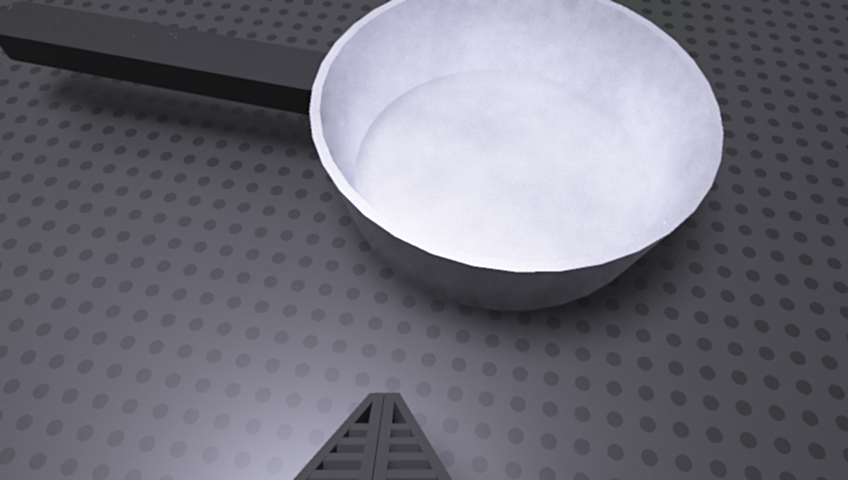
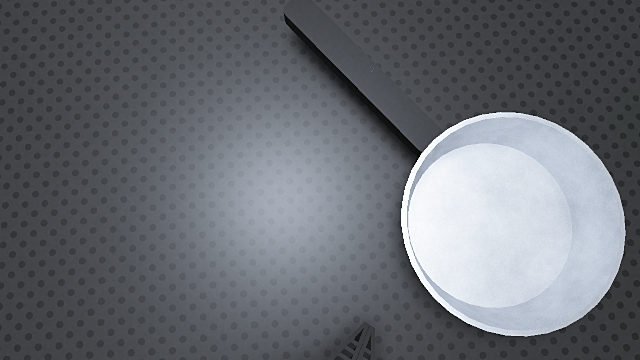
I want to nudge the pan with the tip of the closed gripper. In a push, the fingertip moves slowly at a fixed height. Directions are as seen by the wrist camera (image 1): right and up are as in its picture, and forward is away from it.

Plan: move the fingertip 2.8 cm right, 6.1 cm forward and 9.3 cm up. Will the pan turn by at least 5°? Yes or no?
No
